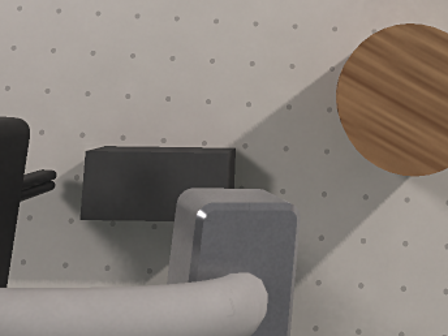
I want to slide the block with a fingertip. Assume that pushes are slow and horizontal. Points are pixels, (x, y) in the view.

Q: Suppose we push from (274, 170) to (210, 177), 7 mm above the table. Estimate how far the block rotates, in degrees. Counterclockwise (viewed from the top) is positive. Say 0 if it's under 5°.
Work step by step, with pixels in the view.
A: In the view, it goes mostly left.
The center of mass is at (161, 182).
The push's line passes through the center of mass.
Pushing left, through the center of mass, slides it with almost no turn.
Answer: 0
